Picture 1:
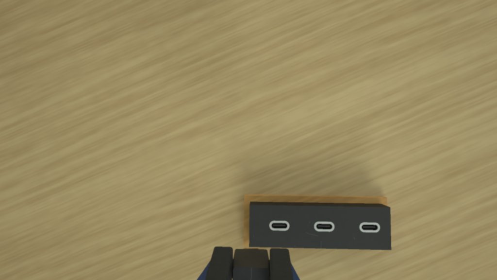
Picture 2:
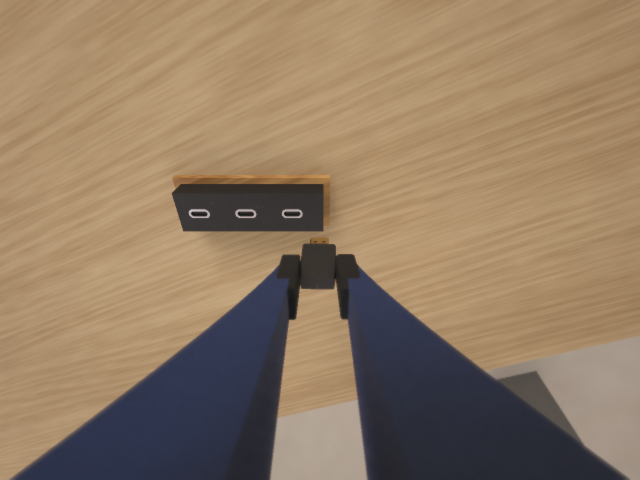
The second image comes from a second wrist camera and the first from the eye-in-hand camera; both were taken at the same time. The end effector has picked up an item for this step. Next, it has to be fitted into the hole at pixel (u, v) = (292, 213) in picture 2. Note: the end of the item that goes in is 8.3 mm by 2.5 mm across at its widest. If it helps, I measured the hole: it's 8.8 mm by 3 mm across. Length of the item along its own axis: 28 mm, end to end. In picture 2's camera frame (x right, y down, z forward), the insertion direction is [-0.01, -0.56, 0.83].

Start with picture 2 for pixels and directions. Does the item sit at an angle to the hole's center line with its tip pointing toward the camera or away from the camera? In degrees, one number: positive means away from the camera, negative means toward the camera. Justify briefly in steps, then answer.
If it were straight, the item would be seen about 34° from end-on
It's seen about 36° from end-on
Its tail end leans 36 - 34 = 2° away from the camera, so its tip points toward the camera
Final answer: -2
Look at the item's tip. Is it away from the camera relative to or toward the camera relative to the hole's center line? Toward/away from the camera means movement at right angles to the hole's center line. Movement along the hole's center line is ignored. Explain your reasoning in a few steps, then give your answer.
Picture 2: tip at (319, 239), hole at (292, 213)
Picture 1: tip at (251, 251), hole at (279, 225)
Let g be the gap along the axis, d the offset away from picture 2's camera, and s the offset to the right in picture 2
s ≈ 14.2 mm
In picture 2 it looks 9.0 mm out along the axis: 0.49 g + 0.87 d - 0.08 s = 9.0
In picture 1 it looks 7.0 mm out along the axis: 0.25 g - 0.89 d - 0.38 s = 7.0
Solving: g = 30.3 mm, d = -5.4 mm
Final answer: Toward
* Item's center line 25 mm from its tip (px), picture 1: (250, 273)
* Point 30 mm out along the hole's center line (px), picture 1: (284, 242)
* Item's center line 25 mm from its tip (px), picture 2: (317, 278)
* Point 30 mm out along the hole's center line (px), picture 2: (286, 246)
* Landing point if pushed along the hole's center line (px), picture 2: (319, 207)
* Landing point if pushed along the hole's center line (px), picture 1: (252, 232)
